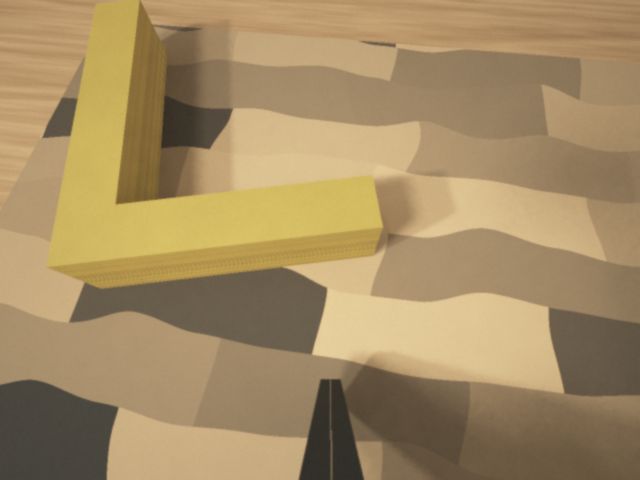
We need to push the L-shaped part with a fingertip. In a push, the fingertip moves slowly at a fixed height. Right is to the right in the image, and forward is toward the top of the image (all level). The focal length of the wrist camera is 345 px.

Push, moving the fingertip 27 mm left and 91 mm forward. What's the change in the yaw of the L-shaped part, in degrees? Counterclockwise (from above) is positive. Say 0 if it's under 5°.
20
